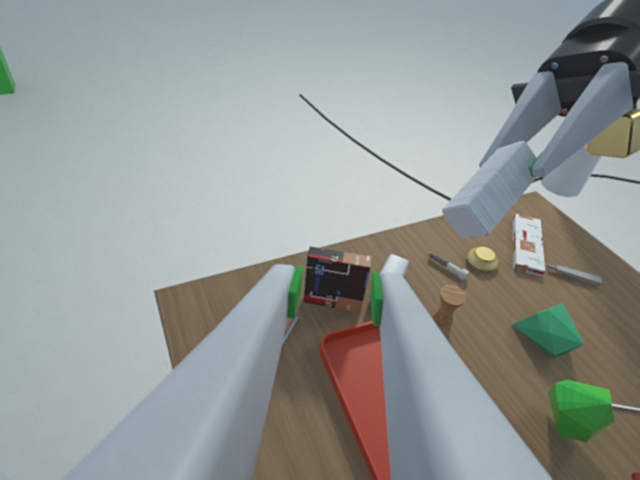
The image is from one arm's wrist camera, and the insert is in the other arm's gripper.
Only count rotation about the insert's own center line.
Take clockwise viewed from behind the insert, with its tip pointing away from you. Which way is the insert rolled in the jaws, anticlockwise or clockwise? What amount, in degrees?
19° clockwise
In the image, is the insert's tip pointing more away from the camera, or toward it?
Toward
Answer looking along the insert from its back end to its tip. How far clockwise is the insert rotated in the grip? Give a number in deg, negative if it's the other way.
19
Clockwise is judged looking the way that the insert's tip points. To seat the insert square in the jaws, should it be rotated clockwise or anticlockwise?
Anticlockwise
